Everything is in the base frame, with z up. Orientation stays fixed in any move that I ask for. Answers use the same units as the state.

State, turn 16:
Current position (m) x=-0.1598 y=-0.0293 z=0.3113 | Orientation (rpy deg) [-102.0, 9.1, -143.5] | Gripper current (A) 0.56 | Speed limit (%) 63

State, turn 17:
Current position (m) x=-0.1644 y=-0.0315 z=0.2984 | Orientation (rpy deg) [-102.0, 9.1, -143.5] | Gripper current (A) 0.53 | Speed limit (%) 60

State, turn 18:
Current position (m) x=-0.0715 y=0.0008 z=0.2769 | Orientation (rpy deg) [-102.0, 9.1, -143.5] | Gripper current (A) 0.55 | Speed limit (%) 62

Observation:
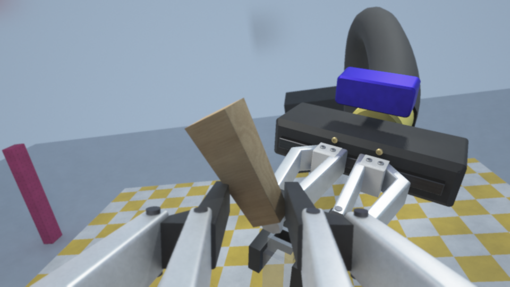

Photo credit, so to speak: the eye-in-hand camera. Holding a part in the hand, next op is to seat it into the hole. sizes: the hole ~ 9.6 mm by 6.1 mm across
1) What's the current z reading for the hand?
0.2769 m

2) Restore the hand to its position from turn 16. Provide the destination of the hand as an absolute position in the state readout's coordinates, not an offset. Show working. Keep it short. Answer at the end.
Now at x=-0.0715 y=0.0008 z=0.2769
Move by x=-0.0883 y=-0.0301 z=0.0344
x: -0.0715 - 0.0883 = -0.1598
y: 0.0008 - 0.0301 = -0.0293
z: 0.2769 + 0.0344 = 0.3113
Answer: x=-0.1598 y=-0.0293 z=0.3113

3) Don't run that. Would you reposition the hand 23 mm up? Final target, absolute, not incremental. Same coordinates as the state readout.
x=-0.0715 y=0.0008 z=0.2999
